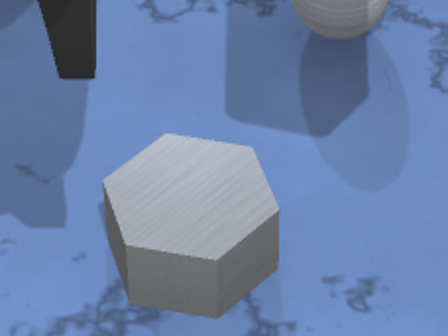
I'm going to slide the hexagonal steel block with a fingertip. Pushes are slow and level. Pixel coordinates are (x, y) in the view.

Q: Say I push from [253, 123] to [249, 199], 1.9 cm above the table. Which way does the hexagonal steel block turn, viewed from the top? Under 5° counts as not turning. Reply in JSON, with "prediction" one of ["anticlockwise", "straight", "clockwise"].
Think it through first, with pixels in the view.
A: In the view, it goes mostly down.
The center of mass is at [191, 224]. Projected to the push's height, it's at [191, 218].
The push's line passes right of the center of mass.
Pushing down, right of the center of mass, turns it clockwise.
Answer: {"prediction": "clockwise"}
